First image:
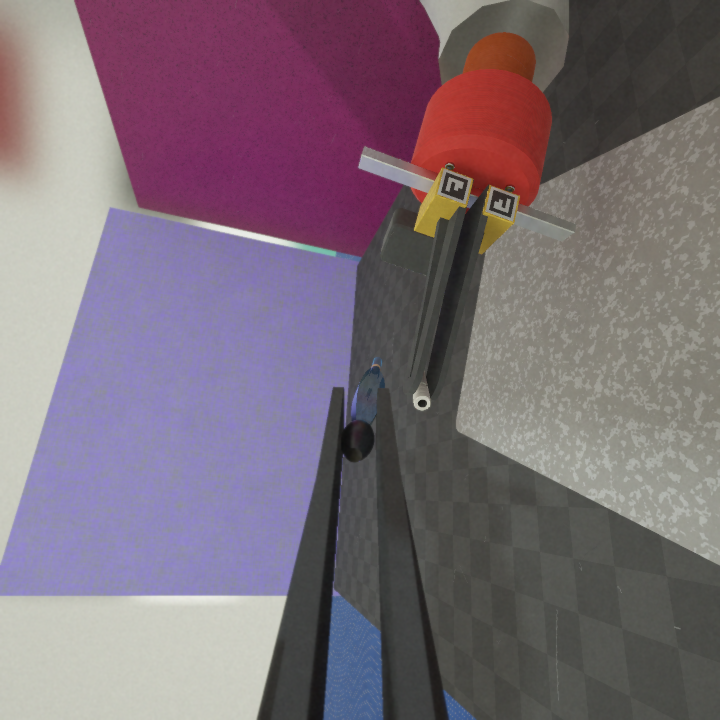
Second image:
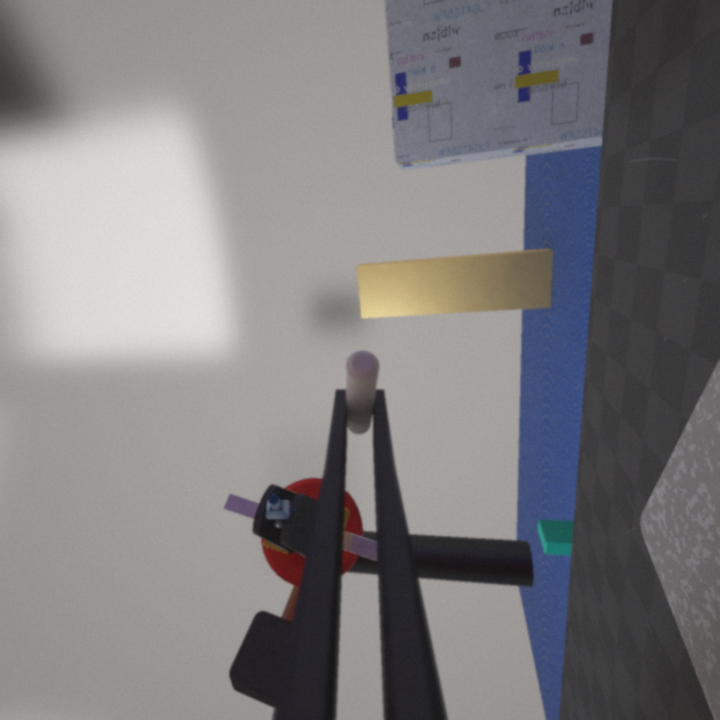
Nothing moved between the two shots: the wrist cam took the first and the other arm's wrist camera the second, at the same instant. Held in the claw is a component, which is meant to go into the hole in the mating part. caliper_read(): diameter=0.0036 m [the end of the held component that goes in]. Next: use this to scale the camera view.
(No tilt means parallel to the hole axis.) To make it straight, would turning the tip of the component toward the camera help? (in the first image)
Yes

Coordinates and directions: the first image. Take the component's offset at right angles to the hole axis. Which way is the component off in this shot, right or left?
It's off to the left.

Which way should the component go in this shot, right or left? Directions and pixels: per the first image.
It should go right.

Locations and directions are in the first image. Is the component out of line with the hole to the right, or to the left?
left

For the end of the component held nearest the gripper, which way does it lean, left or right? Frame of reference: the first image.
left

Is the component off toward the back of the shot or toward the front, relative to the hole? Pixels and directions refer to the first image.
Toward the front
